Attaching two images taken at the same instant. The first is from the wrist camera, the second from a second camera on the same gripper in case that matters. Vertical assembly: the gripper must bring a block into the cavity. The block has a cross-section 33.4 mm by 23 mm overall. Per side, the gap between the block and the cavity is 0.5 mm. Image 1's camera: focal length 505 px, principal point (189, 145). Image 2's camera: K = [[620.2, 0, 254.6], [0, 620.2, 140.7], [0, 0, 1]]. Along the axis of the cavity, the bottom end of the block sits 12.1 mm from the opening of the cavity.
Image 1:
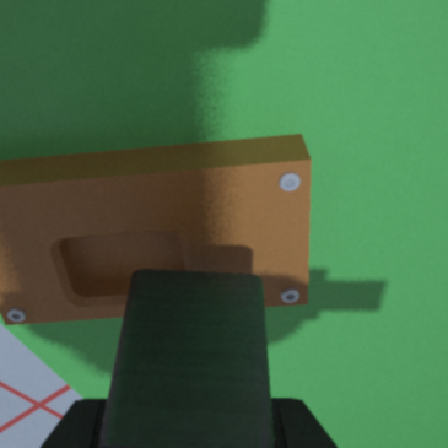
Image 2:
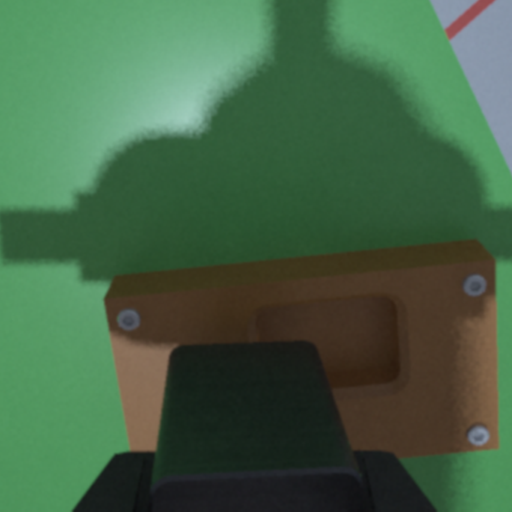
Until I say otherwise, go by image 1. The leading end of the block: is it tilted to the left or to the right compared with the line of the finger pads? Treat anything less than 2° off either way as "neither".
Right
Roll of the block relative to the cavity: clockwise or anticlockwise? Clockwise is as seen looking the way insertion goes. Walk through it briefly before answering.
Across its leading end, its midline runs from (135, 295) to (258, 301)
Matched to the cavity, that would run from (136, 299) to (258, 297)
So it's rolled about 6° clockwise
Answer: Clockwise
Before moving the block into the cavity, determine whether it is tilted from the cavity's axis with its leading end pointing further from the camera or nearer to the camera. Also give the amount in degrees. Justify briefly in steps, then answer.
Leading end at (196, 298)
30 mm back along its center line: (189, 414)
If it were straight, that would be at (198, 409)
The difference has a component of 6.3 px further from the camera
At about 2.72 px/mm, that's 6.3 / 2.72 = 2.3 mm
Its tail end leans asin(2.3 / 30) = 4° that way, so its leading end points nearer to the camera
Answer: Nearer, 4°
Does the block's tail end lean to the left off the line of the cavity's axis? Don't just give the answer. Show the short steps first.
Leading end at (196, 298)
30 mm back along its center line: (189, 414)
If it were straight, that would be at (198, 409)
The difference has a component of 7.7 px to the left
At about 4.67 px/mm, that's 7.7 / 4.67 = 1.6 mm
Its tail end leans asin(1.6 / 30) = 3° that way, so its leading end points to the right
Answer: Yes
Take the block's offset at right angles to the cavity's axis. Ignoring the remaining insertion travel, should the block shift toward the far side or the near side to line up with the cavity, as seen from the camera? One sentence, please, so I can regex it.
It should shift toward the far side.
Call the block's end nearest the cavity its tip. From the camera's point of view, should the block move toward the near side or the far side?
Toward the far side.
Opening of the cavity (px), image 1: (123, 270)
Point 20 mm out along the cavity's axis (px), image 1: (114, 328)
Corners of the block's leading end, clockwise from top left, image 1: (133, 268), (261, 274), (255, 327), (138, 321)
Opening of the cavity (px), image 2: (329, 350)
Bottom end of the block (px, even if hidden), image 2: (244, 389)
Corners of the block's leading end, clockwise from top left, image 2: (170, 346), (315, 341), (314, 430), (173, 436)
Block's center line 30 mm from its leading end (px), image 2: (252, 483)
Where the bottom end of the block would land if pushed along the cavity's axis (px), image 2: (244, 358)
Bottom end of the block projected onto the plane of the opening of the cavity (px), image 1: (196, 265)
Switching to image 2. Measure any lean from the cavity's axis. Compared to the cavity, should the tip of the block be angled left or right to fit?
Right.
